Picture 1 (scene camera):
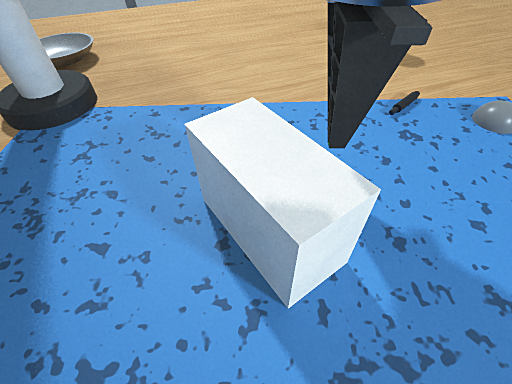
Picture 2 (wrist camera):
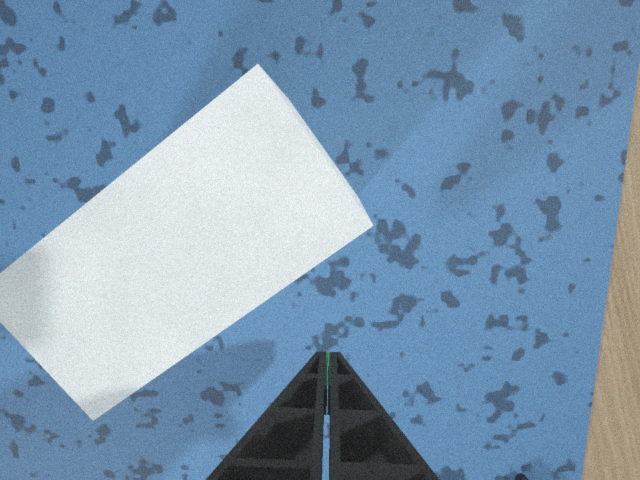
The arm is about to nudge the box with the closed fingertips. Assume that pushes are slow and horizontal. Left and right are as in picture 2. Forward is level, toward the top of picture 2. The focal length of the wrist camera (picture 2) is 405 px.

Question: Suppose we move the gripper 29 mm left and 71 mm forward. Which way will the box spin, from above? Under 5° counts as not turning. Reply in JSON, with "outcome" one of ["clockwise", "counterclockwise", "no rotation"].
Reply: {"outcome": "counterclockwise"}

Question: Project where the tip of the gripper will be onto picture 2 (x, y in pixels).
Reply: (238, 162)

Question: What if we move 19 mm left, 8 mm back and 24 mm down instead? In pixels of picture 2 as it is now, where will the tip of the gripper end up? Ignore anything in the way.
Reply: (284, 350)

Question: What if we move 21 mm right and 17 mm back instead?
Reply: (384, 407)

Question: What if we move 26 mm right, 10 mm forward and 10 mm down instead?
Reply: (399, 329)

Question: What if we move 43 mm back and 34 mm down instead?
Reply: (328, 411)
